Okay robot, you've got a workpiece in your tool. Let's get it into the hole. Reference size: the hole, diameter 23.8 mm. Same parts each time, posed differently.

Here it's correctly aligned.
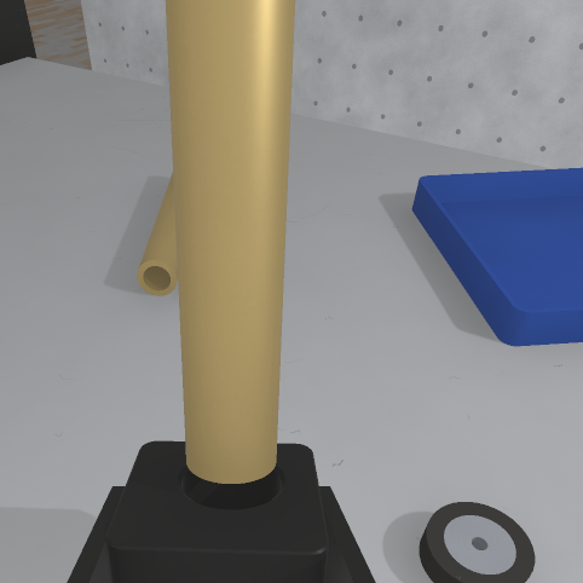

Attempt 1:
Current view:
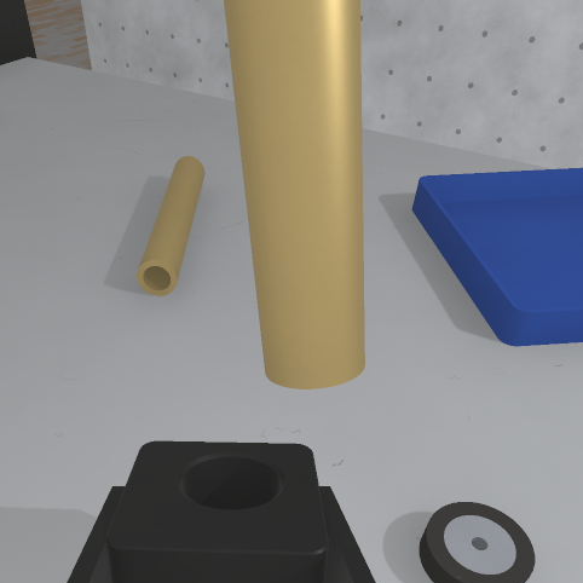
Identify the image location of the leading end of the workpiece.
(314, 367)
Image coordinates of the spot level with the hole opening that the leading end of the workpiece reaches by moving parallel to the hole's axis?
(306, 479)
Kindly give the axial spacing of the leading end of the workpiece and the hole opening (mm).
28.1 mm

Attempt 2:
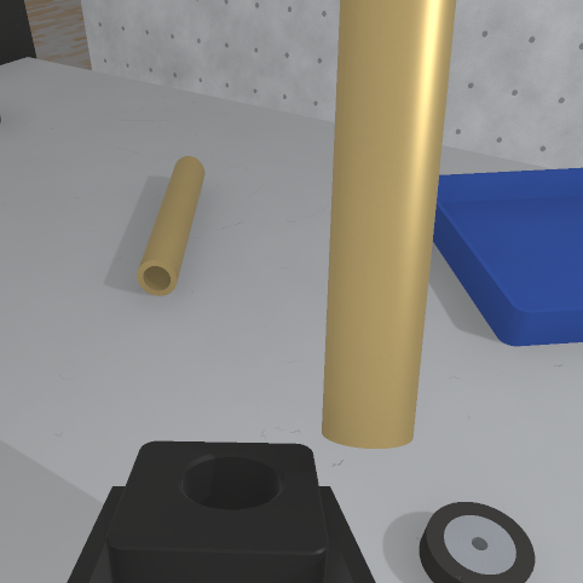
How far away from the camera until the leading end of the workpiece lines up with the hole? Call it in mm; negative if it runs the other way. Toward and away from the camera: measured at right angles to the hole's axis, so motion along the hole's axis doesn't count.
-9.1
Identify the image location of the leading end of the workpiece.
(366, 433)
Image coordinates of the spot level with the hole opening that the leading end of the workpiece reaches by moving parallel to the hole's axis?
(362, 467)
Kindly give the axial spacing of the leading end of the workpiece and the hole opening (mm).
9.4 mm

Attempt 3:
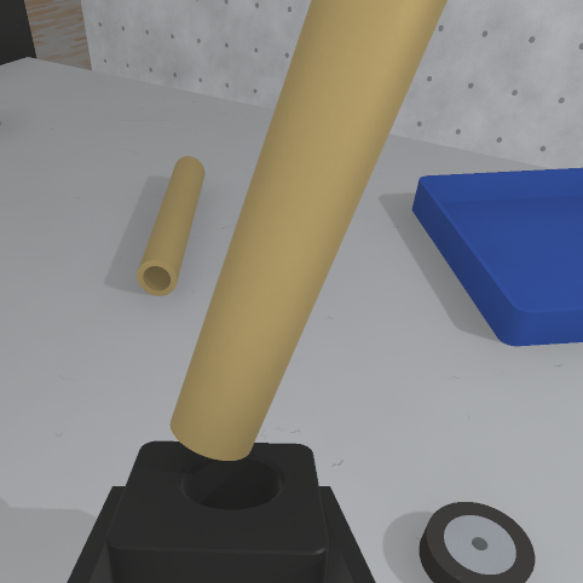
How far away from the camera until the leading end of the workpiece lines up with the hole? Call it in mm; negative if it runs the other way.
-8.9
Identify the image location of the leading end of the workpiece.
(211, 434)
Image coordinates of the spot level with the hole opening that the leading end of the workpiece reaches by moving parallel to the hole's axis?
(211, 459)
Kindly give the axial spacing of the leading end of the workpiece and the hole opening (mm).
7.3 mm

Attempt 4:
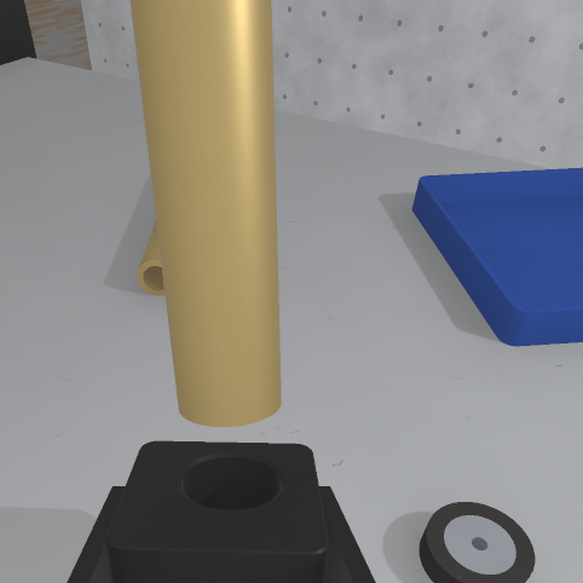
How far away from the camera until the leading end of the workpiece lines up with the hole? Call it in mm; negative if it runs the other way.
8.8
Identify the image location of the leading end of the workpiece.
(229, 403)
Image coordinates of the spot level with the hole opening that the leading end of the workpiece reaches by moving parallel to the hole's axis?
(230, 499)
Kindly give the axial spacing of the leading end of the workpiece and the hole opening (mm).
23.4 mm

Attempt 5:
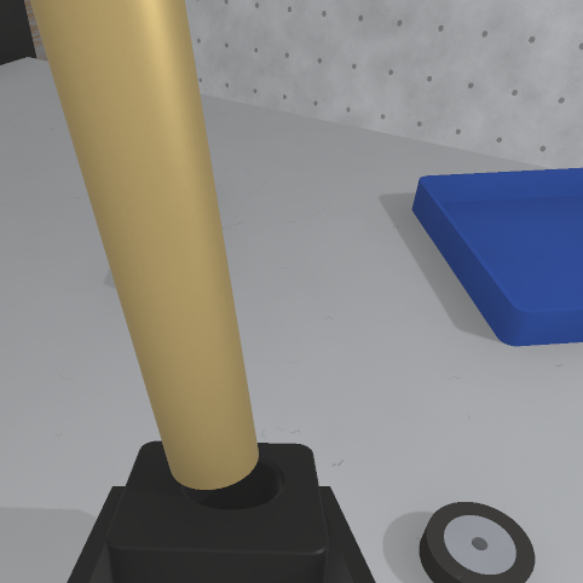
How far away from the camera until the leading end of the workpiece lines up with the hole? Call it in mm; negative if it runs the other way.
0.0
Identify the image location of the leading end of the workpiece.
(214, 458)
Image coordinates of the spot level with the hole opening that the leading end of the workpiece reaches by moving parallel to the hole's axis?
(214, 478)
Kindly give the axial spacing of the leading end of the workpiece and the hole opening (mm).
5.6 mm
